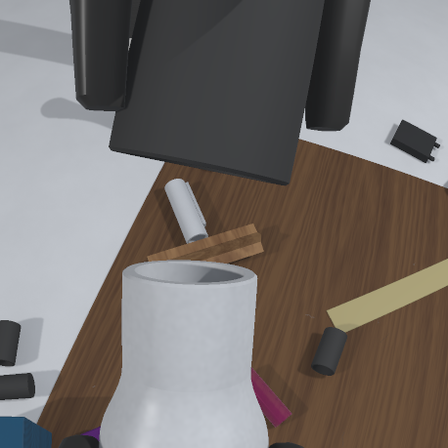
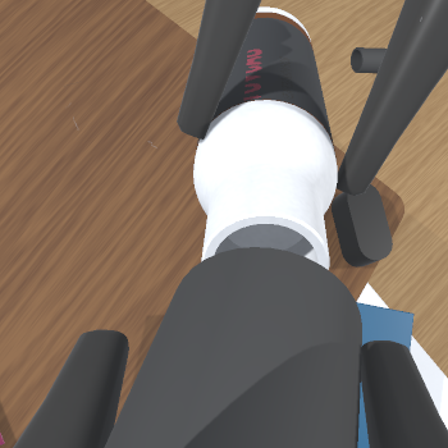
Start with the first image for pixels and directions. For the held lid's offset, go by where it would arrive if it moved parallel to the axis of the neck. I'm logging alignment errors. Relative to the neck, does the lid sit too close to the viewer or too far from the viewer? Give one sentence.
It sits too close to the viewer.

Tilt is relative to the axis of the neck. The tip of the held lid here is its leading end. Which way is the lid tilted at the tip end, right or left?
Left

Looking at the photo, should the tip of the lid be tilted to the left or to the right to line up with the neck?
To the right.
